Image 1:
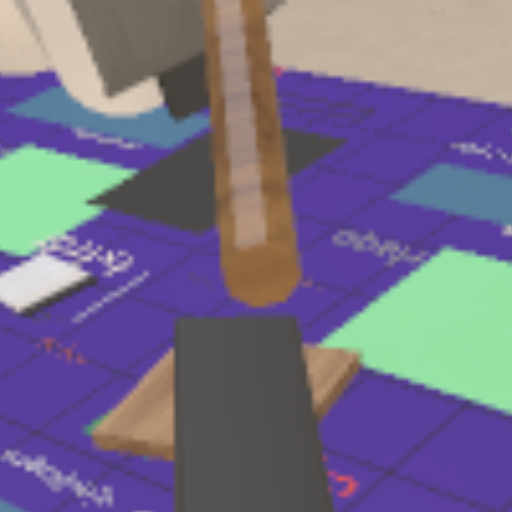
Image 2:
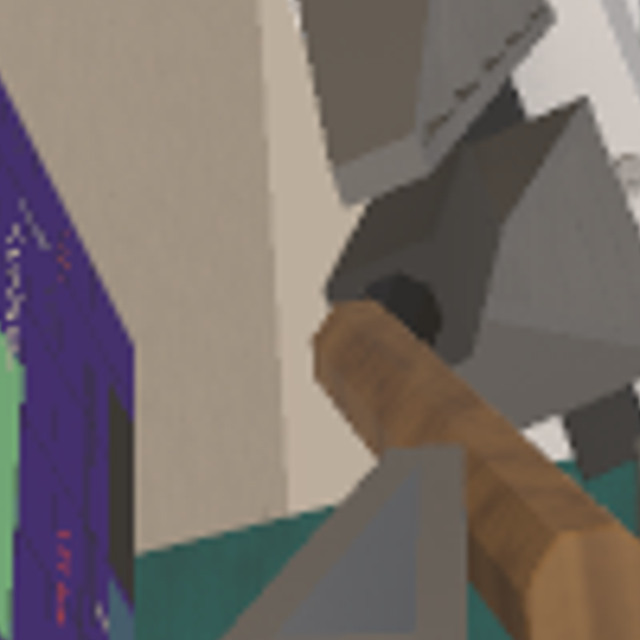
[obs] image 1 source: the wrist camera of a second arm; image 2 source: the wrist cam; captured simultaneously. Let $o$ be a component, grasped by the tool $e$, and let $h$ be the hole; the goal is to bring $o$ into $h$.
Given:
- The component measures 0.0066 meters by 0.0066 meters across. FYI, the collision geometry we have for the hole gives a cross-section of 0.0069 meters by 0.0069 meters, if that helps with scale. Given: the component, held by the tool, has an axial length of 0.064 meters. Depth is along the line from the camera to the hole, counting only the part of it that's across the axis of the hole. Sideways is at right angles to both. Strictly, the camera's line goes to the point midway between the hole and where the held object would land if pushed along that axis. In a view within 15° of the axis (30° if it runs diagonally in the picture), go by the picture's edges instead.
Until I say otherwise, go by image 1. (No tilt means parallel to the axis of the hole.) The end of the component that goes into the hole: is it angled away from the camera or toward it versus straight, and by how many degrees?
Away from the camera, 18°
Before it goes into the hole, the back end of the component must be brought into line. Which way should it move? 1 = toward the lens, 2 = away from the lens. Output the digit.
2
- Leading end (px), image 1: [262, 276]
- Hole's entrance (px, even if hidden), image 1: [236, 379]
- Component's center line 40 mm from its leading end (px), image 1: [235, 18]
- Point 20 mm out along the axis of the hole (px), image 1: [225, 270]
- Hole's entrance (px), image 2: [398, 320]
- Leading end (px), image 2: [357, 350]
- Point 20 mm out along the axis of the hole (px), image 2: [367, 403]
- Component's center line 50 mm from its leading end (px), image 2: [522, 529]
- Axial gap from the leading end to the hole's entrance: 18 mm
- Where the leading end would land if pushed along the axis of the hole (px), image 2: [385, 281]
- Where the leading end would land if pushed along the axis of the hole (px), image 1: [277, 375]
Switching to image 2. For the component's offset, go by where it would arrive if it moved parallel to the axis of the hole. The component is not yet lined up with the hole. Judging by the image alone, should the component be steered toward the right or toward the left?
Toward the right
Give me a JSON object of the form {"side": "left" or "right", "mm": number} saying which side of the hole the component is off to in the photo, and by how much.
{"side": "left", "mm": 2}
